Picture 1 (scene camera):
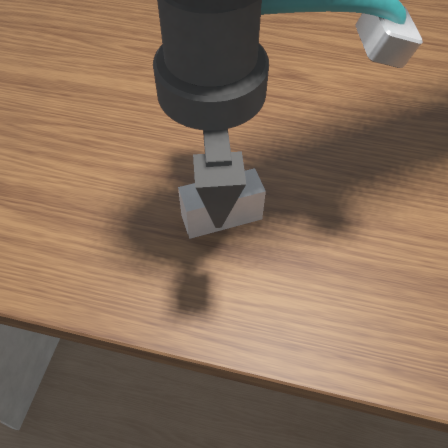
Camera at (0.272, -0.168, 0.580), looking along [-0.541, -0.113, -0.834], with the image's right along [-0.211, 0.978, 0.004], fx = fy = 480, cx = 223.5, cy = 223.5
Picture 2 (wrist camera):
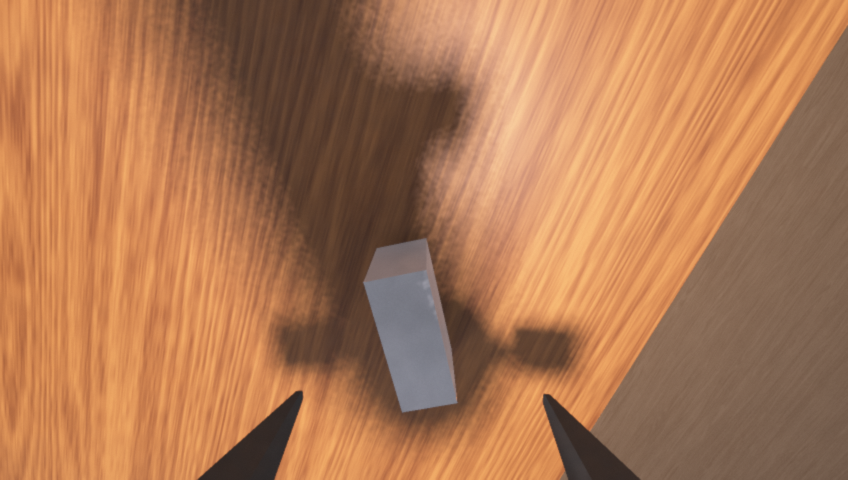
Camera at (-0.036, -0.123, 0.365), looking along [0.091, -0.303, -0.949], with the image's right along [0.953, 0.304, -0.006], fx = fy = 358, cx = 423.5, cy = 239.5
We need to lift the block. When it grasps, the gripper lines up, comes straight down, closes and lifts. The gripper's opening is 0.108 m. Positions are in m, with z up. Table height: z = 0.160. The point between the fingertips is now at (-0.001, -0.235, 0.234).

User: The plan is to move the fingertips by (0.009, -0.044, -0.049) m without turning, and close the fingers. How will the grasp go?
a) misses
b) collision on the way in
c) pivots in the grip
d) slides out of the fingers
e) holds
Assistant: a
